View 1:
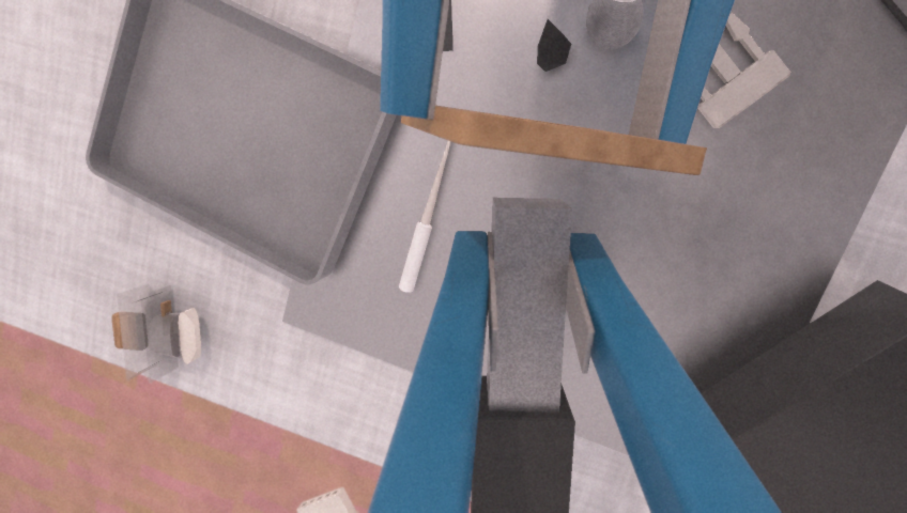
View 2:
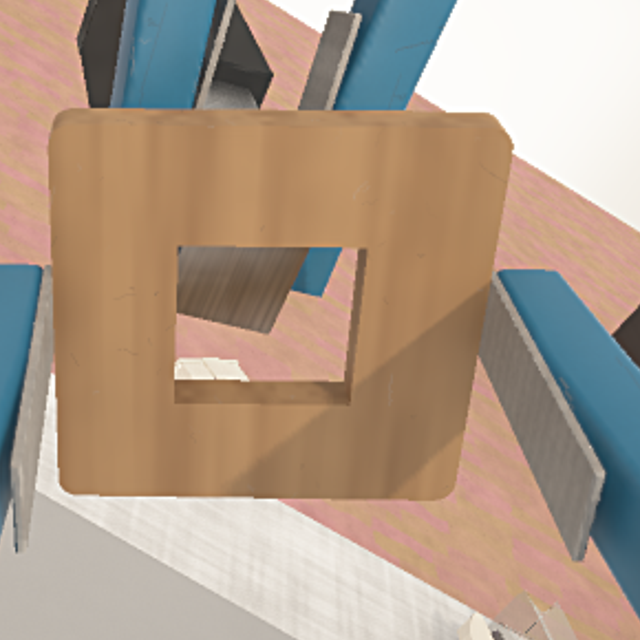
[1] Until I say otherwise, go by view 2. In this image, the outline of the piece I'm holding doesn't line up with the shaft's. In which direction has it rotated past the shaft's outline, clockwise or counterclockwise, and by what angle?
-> Counterclockwise, 18°.

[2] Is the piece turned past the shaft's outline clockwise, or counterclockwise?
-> counterclockwise

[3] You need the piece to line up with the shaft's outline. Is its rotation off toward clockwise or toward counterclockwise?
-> It's off toward counterclockwise.

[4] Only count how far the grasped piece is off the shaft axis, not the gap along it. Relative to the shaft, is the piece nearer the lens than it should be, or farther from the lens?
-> Nearer

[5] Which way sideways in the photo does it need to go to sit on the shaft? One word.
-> left

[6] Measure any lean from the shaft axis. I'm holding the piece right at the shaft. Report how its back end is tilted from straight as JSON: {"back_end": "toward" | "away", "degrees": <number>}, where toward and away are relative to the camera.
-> {"back_end": "toward", "degrees": 6}

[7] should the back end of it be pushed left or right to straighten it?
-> right
